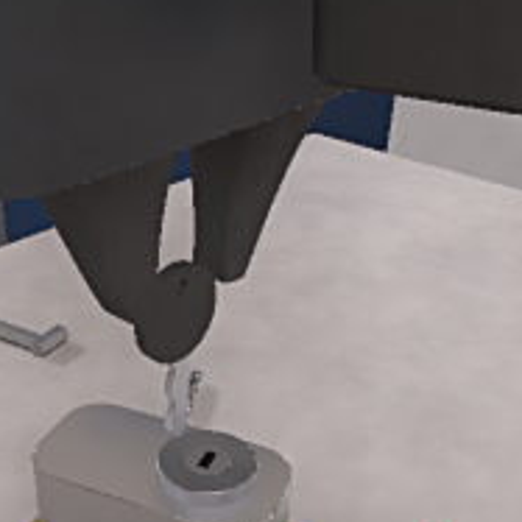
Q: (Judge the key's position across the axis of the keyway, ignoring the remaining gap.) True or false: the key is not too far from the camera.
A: False

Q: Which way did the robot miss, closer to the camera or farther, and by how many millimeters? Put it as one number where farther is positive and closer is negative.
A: +5.3 mm

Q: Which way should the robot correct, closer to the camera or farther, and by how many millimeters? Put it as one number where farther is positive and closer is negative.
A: -5.3 mm

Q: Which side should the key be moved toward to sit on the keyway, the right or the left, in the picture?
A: right
